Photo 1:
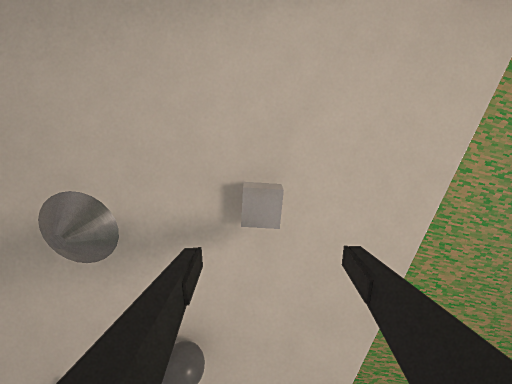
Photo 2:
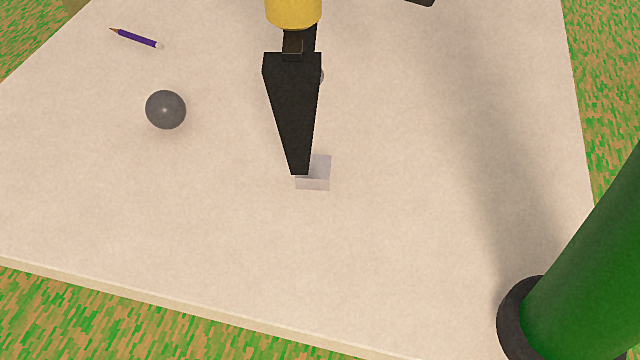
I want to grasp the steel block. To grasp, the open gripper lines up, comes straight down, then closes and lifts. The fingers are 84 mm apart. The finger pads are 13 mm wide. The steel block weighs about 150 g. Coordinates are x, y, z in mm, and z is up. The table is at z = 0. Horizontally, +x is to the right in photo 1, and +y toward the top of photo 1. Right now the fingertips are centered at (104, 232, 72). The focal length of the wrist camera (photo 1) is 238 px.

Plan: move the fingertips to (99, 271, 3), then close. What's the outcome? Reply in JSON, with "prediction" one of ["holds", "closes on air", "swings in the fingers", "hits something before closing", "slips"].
{"prediction": "closes on air"}

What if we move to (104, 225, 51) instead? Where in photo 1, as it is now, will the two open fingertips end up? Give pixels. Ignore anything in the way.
(209, 248) and (330, 247)

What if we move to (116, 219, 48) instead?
(227, 254) and (345, 253)

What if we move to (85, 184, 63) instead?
(182, 311) and (303, 310)

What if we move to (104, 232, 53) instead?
(208, 241) and (332, 240)
